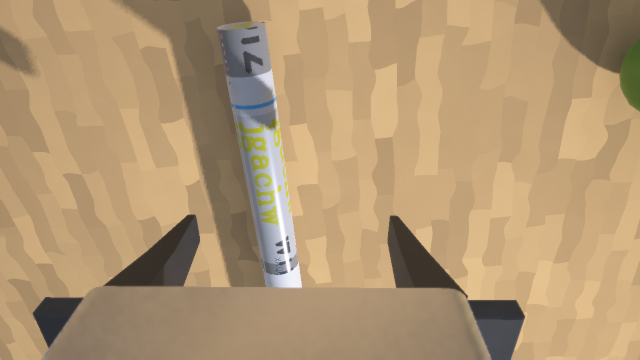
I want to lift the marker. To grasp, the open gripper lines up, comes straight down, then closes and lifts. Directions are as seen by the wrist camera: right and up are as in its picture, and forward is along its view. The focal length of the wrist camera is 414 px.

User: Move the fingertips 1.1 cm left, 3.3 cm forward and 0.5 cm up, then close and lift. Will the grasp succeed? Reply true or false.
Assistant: true

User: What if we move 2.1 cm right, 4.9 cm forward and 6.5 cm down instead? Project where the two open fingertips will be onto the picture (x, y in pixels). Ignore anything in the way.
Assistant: (274, 356) and (416, 357)

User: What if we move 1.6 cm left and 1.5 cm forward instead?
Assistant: (167, 222) and (339, 223)
